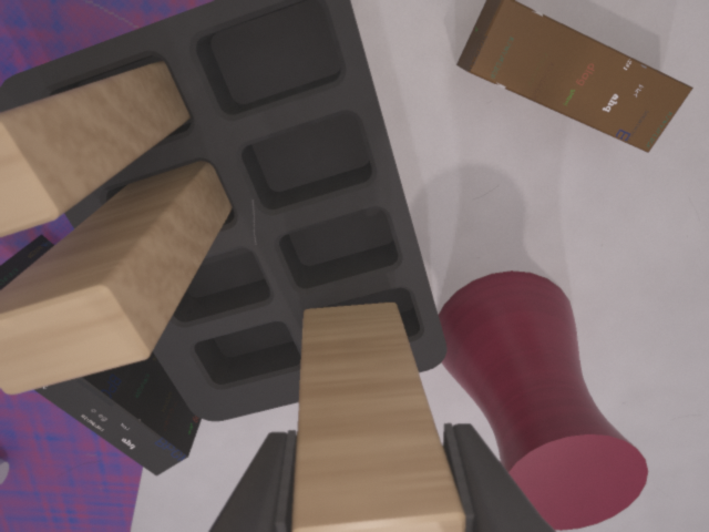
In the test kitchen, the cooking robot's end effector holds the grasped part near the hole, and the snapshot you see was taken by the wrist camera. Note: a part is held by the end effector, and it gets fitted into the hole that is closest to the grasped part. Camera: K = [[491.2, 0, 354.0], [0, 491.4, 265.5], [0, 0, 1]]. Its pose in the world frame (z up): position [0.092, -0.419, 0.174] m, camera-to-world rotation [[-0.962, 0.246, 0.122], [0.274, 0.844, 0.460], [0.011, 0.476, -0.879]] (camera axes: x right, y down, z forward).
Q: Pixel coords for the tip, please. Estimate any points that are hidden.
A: (351, 326)
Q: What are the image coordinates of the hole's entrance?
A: (365, 325)
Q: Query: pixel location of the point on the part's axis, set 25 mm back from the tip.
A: (356, 368)
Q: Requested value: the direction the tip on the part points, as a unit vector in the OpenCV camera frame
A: [-0.07, -0.39, 0.92]
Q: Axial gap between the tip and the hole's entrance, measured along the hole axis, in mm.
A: 1.8 mm
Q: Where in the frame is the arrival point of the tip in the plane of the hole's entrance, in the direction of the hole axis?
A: (351, 323)
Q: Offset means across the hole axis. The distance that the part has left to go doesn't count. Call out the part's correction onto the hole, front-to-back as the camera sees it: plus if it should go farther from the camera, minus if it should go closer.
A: +1.0 mm
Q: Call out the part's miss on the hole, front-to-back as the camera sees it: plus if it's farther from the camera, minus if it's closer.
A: -1.0 mm
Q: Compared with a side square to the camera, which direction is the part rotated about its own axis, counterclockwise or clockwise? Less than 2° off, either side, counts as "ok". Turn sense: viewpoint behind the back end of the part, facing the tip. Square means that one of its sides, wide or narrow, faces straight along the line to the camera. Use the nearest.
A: Clockwise
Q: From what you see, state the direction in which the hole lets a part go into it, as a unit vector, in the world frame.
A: [0.00, 0.00, -1.00]
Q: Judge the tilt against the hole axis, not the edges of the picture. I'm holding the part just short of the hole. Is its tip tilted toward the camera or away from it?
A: Away from the camera.
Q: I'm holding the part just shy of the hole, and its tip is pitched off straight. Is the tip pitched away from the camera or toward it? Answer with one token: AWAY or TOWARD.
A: AWAY
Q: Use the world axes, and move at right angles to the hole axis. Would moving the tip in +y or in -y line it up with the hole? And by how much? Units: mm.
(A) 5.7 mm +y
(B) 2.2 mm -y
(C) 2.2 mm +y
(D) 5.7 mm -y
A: C
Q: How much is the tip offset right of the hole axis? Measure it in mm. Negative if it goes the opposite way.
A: -5.0
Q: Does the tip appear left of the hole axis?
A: Yes
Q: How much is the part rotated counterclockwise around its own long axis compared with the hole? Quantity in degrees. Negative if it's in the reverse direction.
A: -14
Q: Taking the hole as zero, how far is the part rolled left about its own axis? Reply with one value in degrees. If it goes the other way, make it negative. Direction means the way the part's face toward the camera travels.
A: -14
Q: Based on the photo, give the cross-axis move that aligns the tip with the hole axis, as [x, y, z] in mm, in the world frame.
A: [-4.6, 2.2, 0.0]
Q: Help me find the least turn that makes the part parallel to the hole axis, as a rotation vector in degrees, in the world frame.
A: [-4, 5, 0]
